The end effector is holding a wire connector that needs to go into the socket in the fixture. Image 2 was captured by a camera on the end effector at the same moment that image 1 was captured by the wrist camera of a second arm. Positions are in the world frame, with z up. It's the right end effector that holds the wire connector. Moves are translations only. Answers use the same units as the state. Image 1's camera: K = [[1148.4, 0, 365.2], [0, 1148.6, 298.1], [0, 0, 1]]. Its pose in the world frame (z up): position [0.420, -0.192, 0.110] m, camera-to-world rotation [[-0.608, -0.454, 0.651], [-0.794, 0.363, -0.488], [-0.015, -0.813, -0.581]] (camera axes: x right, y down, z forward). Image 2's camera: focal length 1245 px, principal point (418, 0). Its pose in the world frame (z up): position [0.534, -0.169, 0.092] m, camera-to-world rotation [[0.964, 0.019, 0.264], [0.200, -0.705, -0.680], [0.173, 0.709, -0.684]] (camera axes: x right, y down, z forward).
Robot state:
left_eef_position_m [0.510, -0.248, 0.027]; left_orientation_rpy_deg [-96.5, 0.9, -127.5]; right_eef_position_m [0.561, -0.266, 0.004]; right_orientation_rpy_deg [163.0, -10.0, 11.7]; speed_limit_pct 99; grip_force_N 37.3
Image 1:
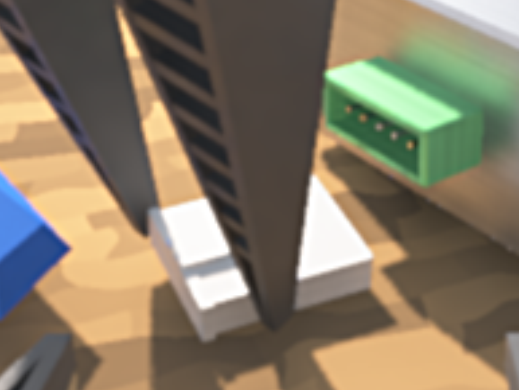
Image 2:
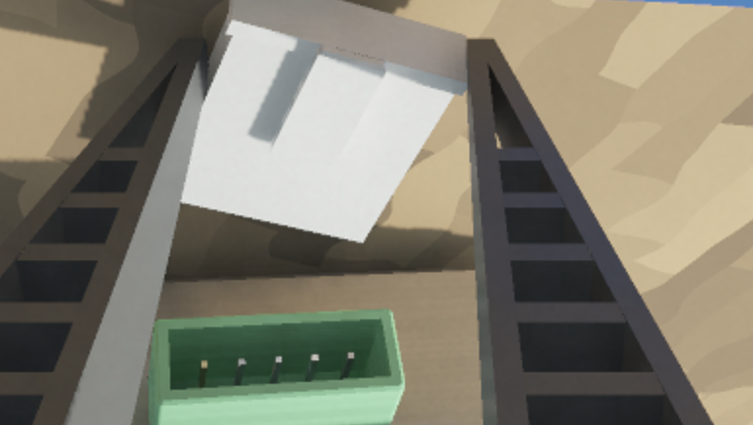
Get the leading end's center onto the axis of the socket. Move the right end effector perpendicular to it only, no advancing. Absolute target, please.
[0.562, -0.266, 0.020]
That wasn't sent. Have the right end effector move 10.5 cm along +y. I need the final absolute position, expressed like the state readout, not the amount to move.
[0.561, -0.161, 0.004]
